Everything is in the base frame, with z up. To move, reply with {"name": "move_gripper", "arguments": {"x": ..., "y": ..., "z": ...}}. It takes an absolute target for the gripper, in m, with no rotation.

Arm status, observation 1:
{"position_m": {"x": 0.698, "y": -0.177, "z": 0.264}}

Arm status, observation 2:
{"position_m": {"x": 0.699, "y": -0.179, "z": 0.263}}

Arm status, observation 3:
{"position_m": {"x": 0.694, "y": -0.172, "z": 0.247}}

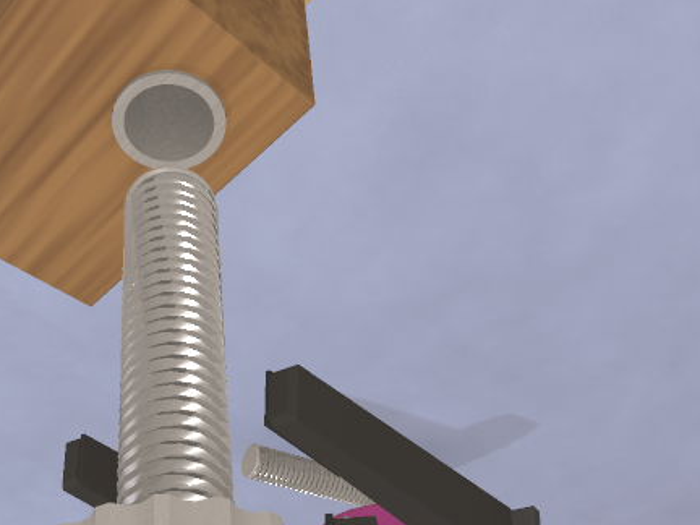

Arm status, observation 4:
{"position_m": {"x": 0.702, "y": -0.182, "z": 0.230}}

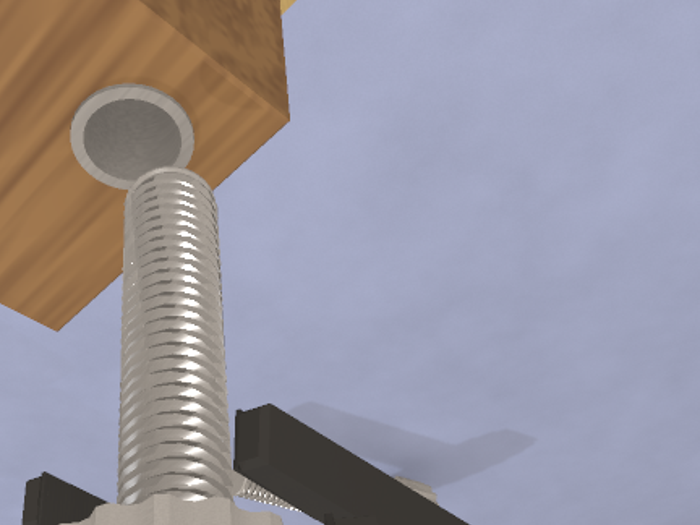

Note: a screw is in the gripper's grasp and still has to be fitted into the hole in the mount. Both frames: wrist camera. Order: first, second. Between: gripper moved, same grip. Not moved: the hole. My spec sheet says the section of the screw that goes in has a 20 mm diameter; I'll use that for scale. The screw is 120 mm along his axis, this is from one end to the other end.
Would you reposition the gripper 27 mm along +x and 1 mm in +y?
{"name": "move_gripper", "arguments": {"x": 0.729, "y": -0.181, "z": 0.230}}
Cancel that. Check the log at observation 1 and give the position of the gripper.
{"x": 0.698, "y": -0.177, "z": 0.264}
